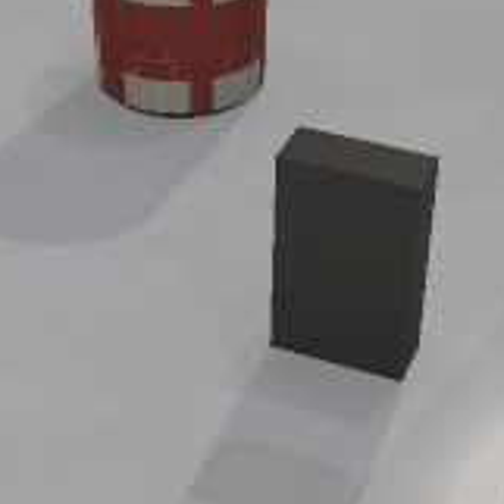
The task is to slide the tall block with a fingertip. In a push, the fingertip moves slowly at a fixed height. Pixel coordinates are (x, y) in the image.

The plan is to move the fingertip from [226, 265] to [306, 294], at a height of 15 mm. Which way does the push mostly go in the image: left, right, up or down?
right

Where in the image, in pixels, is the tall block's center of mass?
[350, 255]

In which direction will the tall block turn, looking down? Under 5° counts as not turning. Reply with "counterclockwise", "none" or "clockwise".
none
